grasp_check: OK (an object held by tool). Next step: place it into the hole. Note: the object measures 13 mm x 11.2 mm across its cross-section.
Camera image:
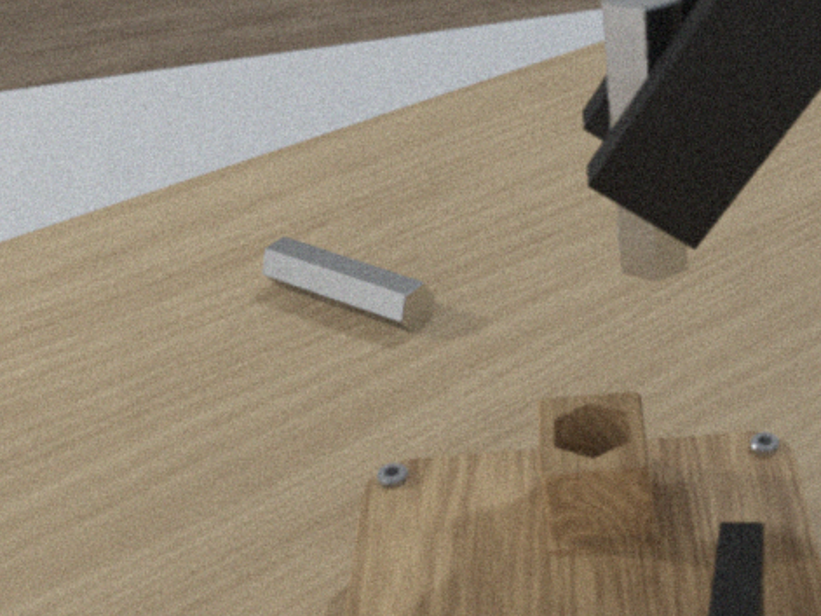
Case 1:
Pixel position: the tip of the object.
(653, 263)

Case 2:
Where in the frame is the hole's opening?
(591, 430)

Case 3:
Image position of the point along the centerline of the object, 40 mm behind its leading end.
(642, 22)

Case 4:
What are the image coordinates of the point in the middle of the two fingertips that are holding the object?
(636, 180)

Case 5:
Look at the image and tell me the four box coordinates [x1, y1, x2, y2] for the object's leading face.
[619, 245, 687, 282]

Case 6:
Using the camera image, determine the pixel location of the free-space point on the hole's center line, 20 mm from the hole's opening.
(580, 334)

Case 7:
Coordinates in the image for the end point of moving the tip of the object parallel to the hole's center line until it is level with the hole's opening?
(659, 359)

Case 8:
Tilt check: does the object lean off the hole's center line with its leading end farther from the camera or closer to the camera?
closer

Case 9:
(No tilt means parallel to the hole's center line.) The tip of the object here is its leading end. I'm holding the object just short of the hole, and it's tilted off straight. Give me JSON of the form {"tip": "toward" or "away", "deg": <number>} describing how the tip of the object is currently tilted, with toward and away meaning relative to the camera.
{"tip": "toward", "deg": 2}

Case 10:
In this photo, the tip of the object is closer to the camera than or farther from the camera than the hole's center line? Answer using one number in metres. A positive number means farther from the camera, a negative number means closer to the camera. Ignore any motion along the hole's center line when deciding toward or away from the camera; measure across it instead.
0.0186

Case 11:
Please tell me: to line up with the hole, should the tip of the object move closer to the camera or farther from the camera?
closer

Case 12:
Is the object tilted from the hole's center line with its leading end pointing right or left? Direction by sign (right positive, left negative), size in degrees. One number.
-1
